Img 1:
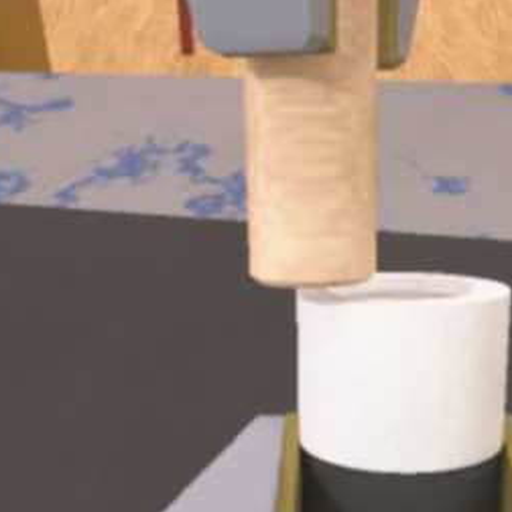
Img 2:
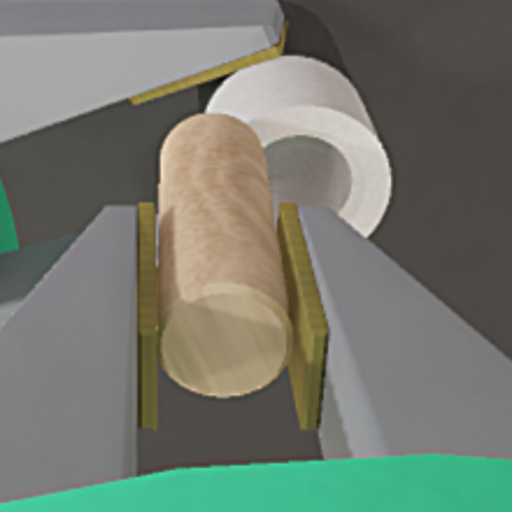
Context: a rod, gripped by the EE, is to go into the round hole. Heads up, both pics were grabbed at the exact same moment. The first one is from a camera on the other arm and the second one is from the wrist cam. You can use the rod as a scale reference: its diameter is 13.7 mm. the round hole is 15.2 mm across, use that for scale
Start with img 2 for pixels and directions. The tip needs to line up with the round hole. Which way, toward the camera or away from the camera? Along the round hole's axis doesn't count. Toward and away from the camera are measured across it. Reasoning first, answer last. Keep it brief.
Img 2: tip at x=212, y=157, round hole at x=298, y=189
Img 1: tip at x=313, y=278, round hole at x=403, y=287
Let g be the gap along the axis, d the offset away from img 2's camera, and s the offset to the right in img 2
s ≈ -10.6 mm
In img 2 it looks -7.0 mm out along the axis: 0.48 g + 0.87 d + 0.07 s = -7.0
In img 1 it looks 0.9 mm out along the axis: 0.99 g - 0.02 d + 0.15 s = 0.9
Solving: g = 2.3 mm, d = -8.5 mm
Answer: away

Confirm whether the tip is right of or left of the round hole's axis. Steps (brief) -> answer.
Tip at x=212, y=157, round hole at x=298, y=189
Gap along the axis ≈ 2.3 mm
Pushed straight in, it lands at x=211, y=150
Its miss has a component of 78.3 px left
Scale that way ≈ 7.36 px/mm
Offset = 78.3 / 7.36 = 10.6 mm
Answer: left

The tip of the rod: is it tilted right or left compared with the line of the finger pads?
right
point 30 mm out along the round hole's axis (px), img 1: x=408, y=18
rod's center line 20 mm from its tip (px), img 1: x=310, y=86
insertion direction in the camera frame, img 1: [0.00, 0.96, 0.27]
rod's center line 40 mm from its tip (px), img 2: x=223, y=333
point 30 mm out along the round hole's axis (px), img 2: x=331, y=313
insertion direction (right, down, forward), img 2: [0.03, -0.46, 0.89]
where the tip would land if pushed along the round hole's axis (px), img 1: x=313, y=299
